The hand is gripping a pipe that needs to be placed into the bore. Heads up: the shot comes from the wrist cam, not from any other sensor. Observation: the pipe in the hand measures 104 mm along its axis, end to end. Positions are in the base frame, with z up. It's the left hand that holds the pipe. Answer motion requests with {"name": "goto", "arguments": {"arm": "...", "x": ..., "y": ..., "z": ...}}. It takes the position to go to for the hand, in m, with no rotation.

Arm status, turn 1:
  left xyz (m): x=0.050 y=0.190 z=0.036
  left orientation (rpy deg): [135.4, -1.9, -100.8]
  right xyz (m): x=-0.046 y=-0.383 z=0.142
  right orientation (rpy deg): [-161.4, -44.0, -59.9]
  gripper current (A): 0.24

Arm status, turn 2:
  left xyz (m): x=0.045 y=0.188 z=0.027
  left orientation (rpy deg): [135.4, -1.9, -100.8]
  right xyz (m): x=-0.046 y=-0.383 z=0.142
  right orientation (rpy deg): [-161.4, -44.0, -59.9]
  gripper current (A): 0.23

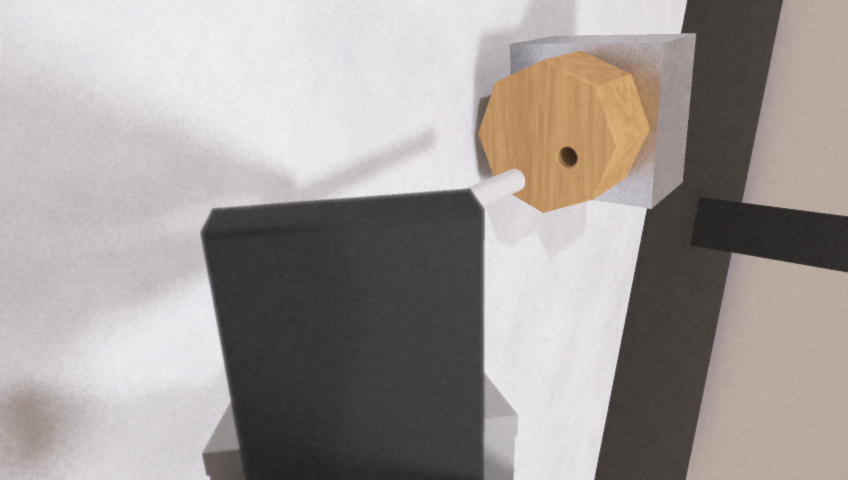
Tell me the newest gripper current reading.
0.23 A
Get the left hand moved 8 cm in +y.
{"name": "goto", "arguments": {"arm": "left", "x": 0.045, "y": 0.268, "z": 0.027}}
